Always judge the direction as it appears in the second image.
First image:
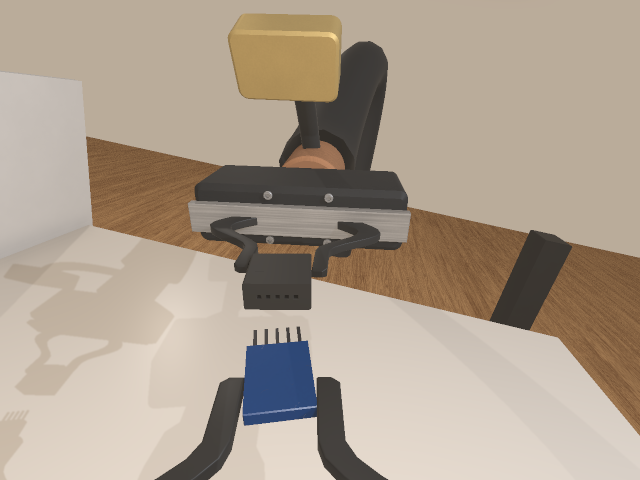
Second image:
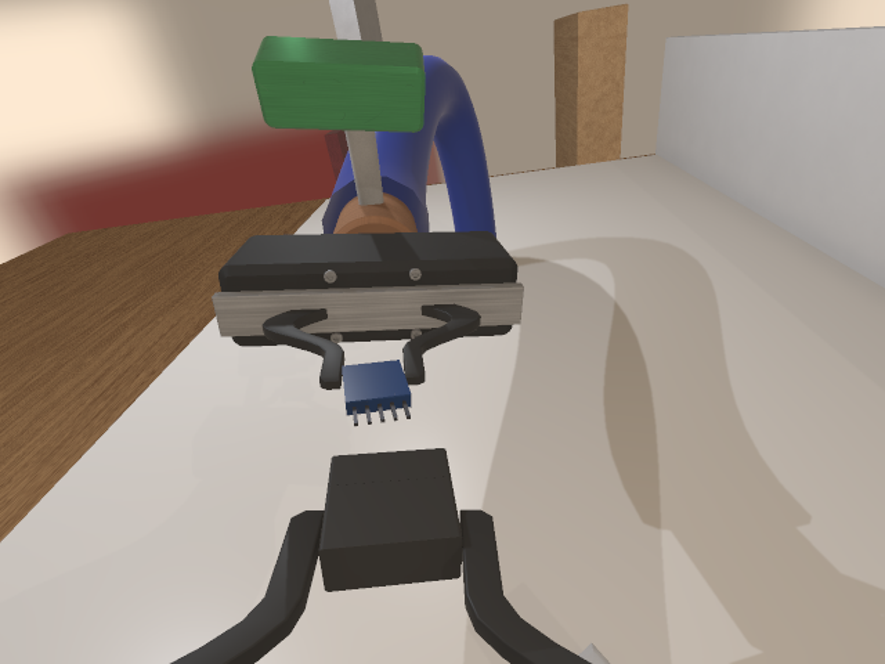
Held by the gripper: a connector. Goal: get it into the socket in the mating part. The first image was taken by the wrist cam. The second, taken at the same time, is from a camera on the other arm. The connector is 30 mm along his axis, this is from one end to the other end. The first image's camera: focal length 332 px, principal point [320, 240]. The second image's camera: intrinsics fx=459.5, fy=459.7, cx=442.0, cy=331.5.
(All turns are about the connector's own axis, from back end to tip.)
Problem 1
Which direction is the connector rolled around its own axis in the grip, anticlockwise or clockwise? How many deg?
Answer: 0 degrees
